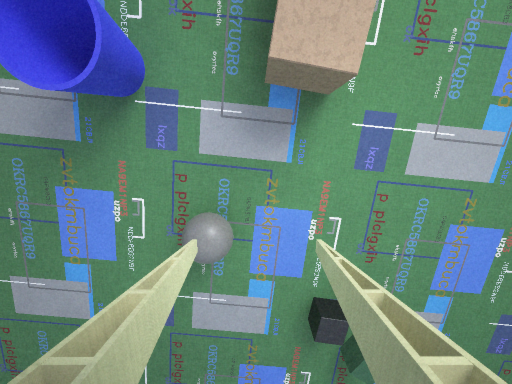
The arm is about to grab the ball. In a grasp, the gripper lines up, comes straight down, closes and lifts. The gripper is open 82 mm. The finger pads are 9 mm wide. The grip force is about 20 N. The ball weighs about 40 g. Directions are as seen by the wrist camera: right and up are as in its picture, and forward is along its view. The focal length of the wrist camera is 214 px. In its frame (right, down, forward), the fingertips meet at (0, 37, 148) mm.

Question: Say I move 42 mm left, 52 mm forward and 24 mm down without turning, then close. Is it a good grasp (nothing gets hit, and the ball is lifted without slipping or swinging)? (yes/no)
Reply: no
